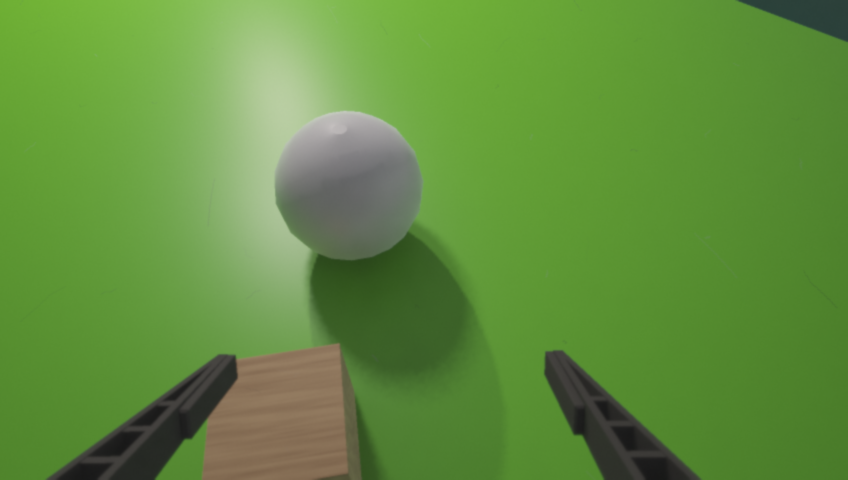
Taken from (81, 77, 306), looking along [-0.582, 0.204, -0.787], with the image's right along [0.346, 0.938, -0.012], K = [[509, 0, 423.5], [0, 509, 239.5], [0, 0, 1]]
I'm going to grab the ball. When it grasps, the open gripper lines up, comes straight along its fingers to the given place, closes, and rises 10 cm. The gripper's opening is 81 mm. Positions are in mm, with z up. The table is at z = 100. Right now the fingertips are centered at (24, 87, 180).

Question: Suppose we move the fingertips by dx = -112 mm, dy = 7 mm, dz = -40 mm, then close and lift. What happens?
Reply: It's held firmly, and lifts cleanly.
